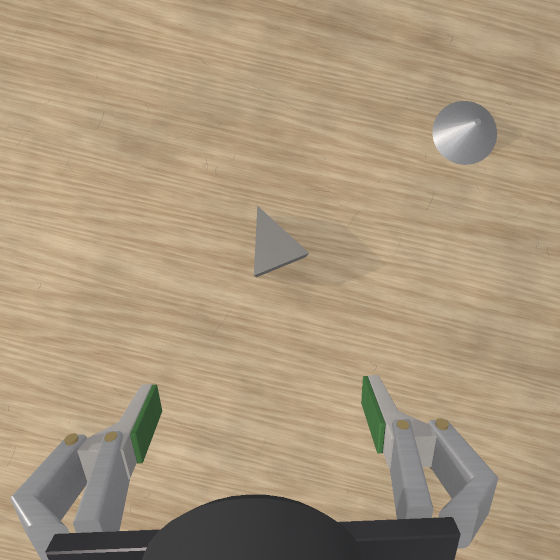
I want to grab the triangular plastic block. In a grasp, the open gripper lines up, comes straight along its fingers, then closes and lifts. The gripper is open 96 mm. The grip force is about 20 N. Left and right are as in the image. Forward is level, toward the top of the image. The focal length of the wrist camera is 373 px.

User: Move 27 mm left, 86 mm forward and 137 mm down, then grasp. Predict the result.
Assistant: A finger hits the triangular plastic block on the way in.
